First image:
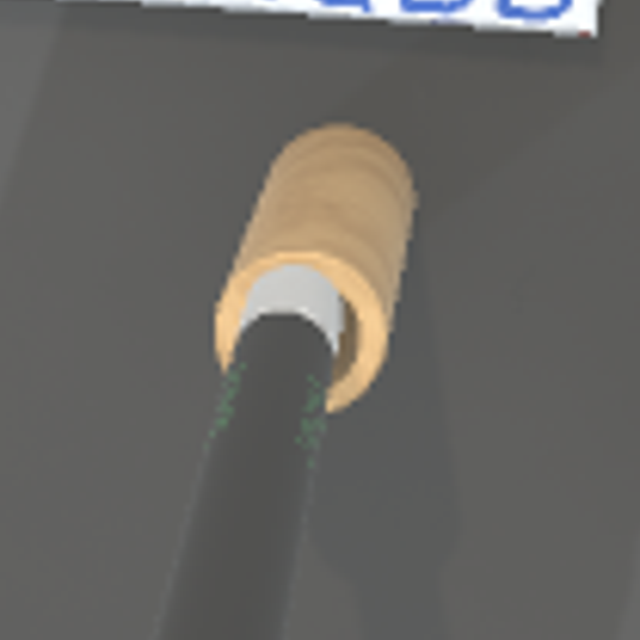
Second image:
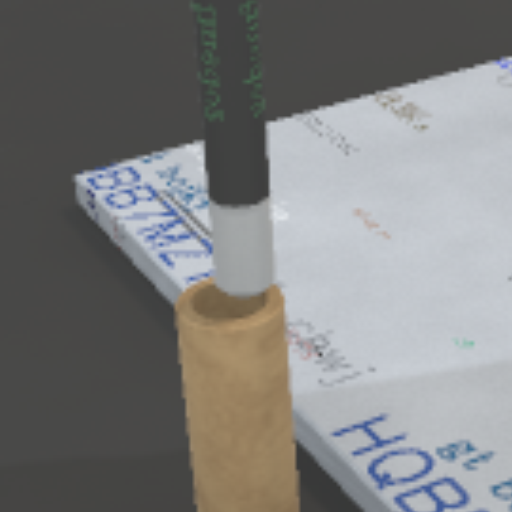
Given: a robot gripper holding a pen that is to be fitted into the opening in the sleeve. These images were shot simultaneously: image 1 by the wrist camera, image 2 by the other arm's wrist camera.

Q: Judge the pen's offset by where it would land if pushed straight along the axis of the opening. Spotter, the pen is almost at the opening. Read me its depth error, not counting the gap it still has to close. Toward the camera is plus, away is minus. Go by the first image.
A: +2.5 mm

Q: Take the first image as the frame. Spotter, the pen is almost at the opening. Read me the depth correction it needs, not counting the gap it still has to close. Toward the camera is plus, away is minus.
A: -2.5 mm

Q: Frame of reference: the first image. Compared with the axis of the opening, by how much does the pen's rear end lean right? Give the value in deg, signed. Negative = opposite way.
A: 1.2

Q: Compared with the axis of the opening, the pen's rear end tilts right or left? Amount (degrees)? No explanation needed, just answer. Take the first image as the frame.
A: right, 1.2°
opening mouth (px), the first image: [299, 335]
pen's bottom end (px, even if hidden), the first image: [294, 308]
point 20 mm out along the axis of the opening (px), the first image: [277, 413]
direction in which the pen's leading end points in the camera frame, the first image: [0.00, -0.25, 0.97]
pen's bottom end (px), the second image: [245, 285]
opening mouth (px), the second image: [229, 299]
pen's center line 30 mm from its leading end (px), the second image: [230, 75]
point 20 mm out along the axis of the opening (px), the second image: [216, 162]
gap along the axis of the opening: 1.1 mm
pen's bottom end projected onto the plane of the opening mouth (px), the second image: [246, 292]
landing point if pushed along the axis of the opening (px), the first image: [296, 304]
